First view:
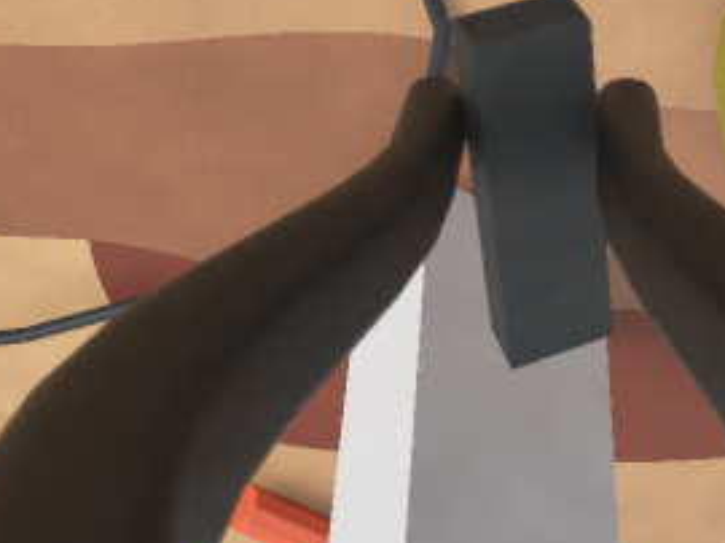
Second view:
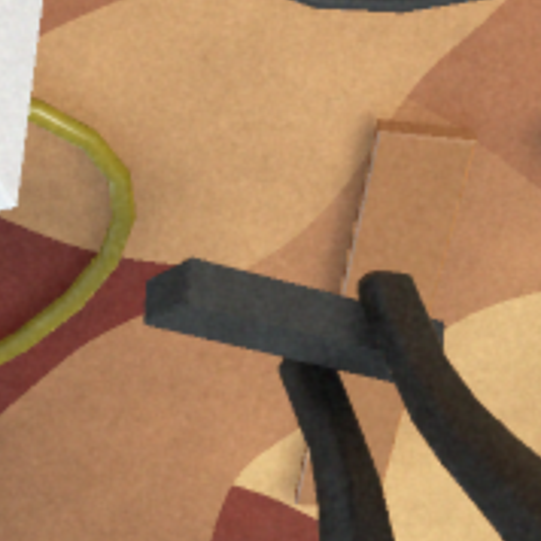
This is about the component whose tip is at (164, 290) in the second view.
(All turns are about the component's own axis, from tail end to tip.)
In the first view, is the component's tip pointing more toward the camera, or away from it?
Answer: Away

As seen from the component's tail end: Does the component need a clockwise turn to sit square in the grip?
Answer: Yes
